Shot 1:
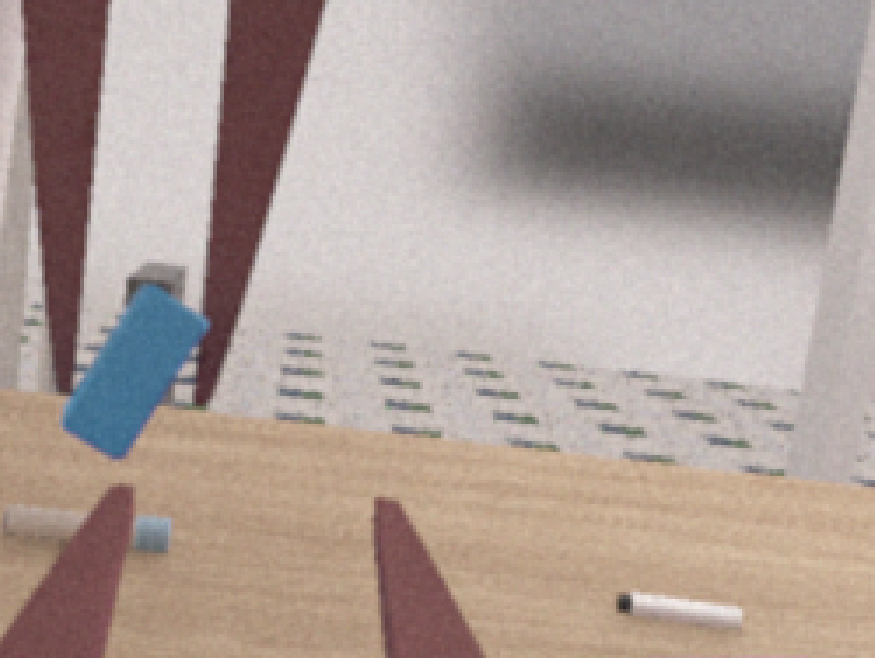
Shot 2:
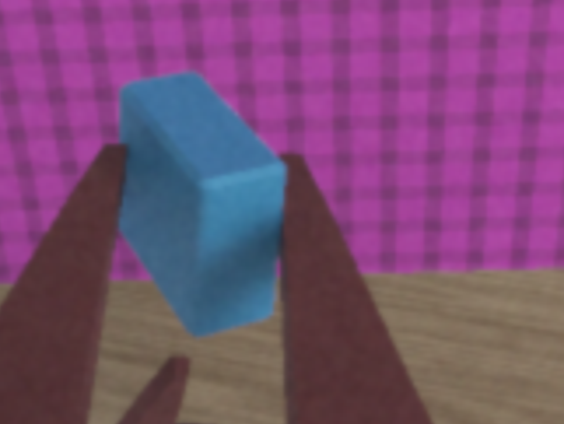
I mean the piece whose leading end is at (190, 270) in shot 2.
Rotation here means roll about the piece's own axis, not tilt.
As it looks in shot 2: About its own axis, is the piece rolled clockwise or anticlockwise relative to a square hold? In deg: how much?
27° anticlockwise
